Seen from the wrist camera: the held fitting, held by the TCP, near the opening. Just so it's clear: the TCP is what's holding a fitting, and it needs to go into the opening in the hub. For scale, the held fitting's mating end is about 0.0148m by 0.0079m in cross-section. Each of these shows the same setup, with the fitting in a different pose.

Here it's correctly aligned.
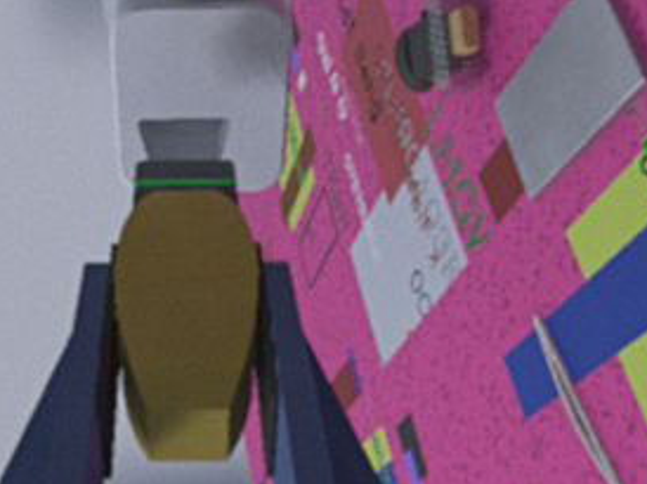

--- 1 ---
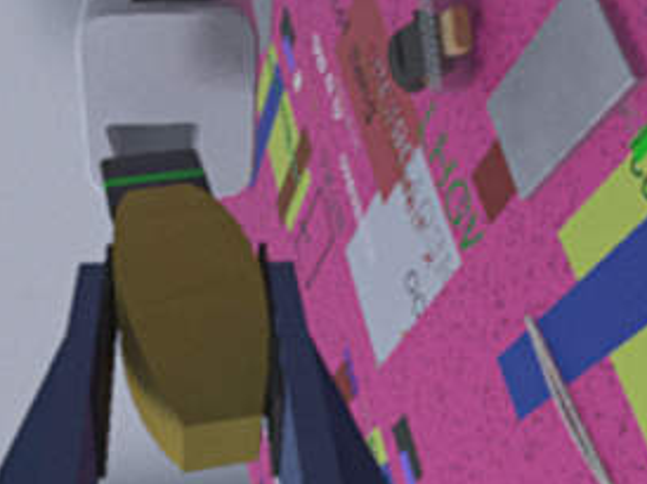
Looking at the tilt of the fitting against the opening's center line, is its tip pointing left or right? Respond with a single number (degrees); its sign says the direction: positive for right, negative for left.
-11
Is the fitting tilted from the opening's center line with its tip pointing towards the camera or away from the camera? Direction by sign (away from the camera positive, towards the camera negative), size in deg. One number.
-4
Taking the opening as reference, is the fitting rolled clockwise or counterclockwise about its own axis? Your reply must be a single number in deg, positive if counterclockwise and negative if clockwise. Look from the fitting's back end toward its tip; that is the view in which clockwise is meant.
0
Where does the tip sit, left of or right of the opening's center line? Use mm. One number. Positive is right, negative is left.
-0.5
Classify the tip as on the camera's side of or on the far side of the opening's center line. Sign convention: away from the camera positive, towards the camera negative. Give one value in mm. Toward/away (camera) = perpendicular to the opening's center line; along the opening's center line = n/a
-1.9
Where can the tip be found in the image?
(149, 172)
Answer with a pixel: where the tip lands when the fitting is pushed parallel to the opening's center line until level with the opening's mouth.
(151, 135)

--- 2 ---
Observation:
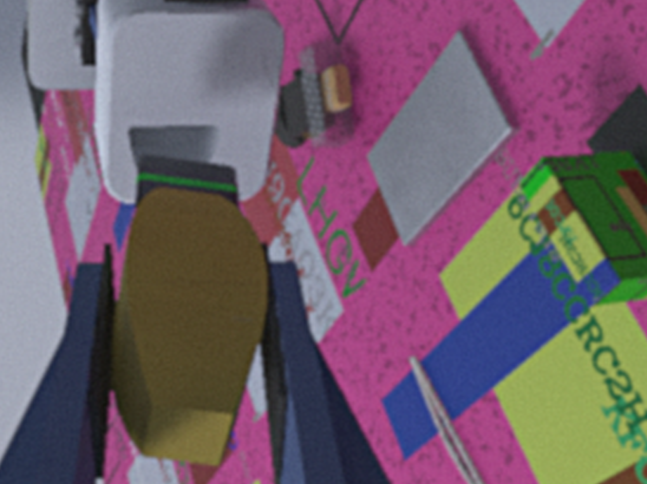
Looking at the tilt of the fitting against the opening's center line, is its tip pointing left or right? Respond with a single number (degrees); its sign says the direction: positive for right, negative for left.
10
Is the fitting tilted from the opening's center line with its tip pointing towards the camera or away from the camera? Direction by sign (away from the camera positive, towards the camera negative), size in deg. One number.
-2
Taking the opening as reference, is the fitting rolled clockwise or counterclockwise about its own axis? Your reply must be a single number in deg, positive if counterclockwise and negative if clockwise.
-5
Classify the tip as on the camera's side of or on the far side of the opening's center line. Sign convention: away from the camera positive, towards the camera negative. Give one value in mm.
-0.1
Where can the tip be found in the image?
(184, 180)
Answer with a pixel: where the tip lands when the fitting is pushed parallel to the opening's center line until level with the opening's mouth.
(173, 148)

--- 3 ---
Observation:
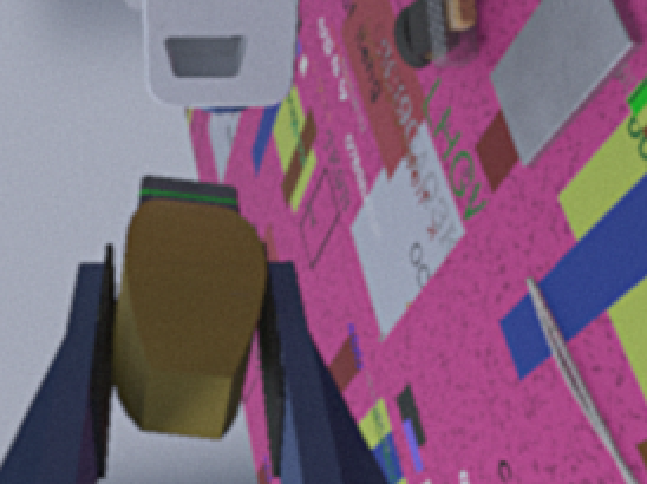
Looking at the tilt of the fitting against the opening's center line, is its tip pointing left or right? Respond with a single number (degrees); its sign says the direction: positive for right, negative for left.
0
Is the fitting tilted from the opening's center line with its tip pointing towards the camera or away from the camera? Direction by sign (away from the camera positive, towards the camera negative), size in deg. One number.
9
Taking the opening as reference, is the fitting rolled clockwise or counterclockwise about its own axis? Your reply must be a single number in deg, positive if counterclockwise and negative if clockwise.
-8
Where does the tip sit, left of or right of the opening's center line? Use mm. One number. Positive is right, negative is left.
-4.1
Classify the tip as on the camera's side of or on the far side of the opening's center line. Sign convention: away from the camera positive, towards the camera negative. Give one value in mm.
6.7
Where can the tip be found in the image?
(186, 202)
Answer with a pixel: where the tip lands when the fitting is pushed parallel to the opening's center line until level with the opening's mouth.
(185, 91)

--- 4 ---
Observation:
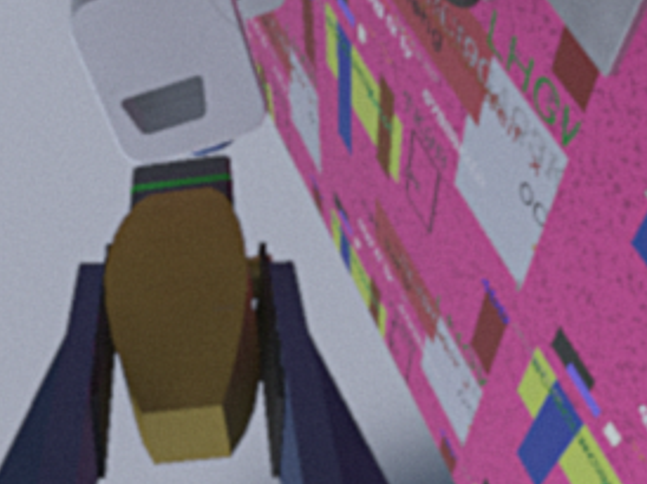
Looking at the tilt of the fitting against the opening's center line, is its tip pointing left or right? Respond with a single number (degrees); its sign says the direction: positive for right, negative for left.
3
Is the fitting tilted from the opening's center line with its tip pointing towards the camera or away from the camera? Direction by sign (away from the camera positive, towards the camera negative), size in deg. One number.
-1
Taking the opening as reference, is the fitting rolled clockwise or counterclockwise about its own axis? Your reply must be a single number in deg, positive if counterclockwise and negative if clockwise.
-10
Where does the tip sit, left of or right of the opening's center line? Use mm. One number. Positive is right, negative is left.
1.6
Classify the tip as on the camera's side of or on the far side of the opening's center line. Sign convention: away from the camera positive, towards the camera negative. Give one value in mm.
-0.4
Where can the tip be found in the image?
(184, 180)
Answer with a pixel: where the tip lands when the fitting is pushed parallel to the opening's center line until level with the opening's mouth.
(176, 104)

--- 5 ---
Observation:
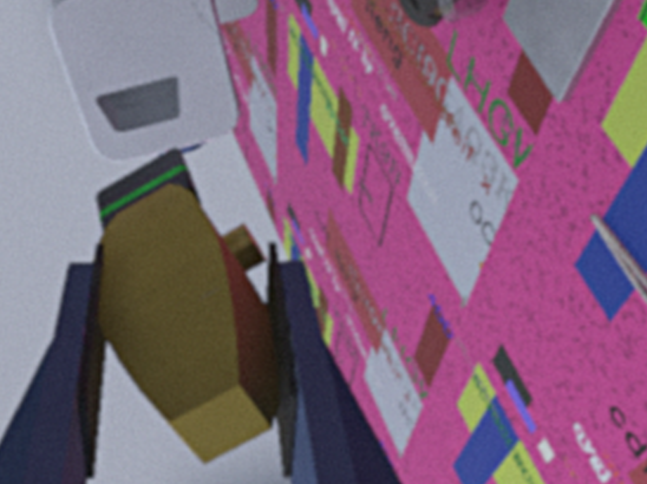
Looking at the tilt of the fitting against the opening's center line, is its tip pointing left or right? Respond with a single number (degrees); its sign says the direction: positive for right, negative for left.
-7
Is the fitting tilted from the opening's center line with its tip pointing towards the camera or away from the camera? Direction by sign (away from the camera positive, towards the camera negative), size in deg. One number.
1
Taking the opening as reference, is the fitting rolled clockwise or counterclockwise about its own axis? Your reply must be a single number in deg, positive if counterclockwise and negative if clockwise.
14
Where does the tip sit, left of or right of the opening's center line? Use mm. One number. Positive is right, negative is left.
0.0
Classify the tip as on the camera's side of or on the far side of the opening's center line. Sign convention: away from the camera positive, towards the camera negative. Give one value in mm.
0.1
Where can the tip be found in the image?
(147, 187)
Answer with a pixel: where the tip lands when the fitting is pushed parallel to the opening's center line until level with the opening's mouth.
(142, 106)

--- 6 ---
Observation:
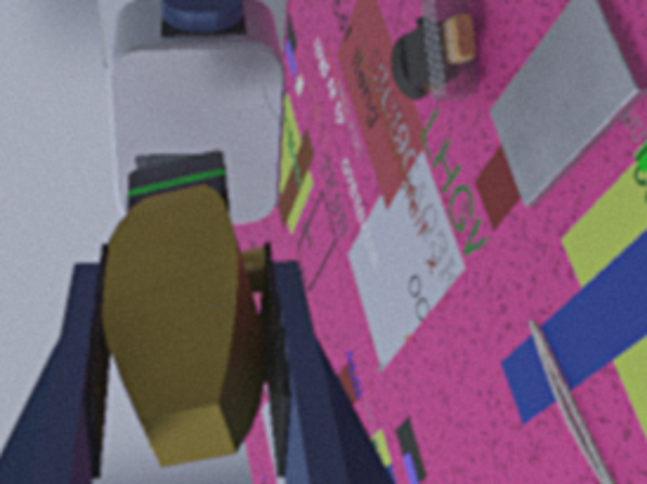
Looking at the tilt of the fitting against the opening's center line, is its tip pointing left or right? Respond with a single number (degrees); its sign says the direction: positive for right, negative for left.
0
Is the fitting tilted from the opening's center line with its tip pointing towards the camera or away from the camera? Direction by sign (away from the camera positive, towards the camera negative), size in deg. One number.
0
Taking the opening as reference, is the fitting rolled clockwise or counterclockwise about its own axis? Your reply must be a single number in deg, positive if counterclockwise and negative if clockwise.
14
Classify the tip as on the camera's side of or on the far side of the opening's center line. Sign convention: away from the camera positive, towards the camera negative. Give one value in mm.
-6.4
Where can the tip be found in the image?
(181, 179)
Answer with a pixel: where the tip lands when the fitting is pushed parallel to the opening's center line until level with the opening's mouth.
(180, 141)
